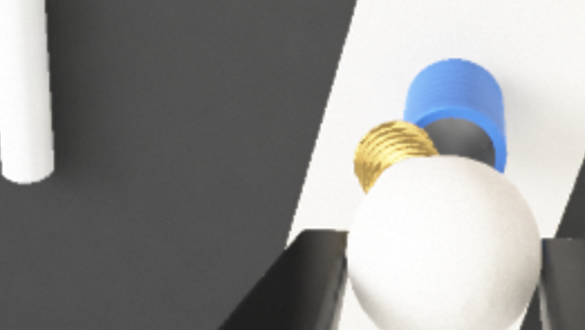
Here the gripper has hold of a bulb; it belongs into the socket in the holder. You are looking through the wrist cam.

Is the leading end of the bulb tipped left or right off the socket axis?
left

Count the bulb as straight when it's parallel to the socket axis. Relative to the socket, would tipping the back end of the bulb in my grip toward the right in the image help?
No

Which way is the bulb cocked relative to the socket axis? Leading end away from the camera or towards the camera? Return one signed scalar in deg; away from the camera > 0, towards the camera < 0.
-2

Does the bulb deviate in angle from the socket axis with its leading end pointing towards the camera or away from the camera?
towards
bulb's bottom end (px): [391, 155]
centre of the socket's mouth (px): [452, 157]
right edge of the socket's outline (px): [495, 161]
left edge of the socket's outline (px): [409, 153]
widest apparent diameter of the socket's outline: 86 px
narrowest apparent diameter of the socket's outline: 78 px
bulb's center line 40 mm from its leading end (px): [463, 288]
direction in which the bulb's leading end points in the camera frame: [-0.33, -0.38, 0.87]
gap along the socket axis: 2.1 mm
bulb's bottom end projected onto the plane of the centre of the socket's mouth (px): [392, 149]
